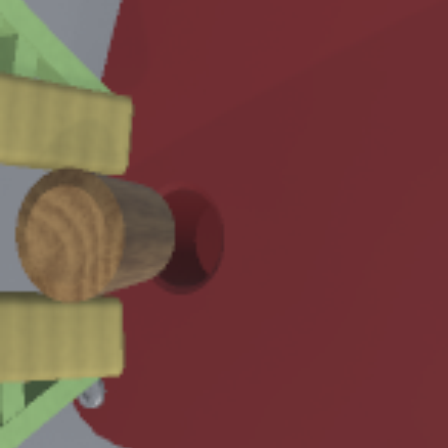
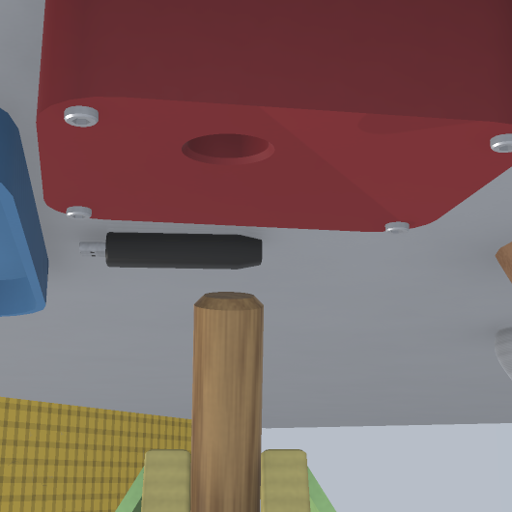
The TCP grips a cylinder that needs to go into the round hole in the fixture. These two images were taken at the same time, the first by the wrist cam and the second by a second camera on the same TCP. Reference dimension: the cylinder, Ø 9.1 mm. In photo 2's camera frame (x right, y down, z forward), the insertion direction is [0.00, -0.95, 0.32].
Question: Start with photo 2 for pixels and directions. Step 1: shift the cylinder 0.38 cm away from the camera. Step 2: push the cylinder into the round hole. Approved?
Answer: Not yet. That move goes the wrong way. Swing the cylinder's back end 19° toward the camera, pivoting on its tip. Shift the cylinder 0.38 cm toward the camera. Then slide it straight in.

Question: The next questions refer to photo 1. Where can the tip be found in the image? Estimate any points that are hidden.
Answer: (136, 233)

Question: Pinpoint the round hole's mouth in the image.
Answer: (180, 238)

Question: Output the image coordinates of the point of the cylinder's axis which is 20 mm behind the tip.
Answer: (100, 234)

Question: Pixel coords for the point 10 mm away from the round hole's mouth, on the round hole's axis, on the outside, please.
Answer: (143, 236)

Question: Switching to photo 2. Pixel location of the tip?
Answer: (229, 295)

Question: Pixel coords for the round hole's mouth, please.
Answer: (228, 150)

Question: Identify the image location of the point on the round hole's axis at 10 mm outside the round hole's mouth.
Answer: (227, 223)

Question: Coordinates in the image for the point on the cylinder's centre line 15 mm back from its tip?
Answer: (226, 410)

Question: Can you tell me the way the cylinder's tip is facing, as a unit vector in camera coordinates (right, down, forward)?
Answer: [0.02, -1.00, -0.01]

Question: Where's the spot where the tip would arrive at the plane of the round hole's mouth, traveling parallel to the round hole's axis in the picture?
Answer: (229, 159)

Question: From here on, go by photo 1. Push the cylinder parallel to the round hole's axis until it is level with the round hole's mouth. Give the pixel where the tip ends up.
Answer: (207, 237)

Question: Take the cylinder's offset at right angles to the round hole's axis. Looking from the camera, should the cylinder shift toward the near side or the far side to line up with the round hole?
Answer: Far side
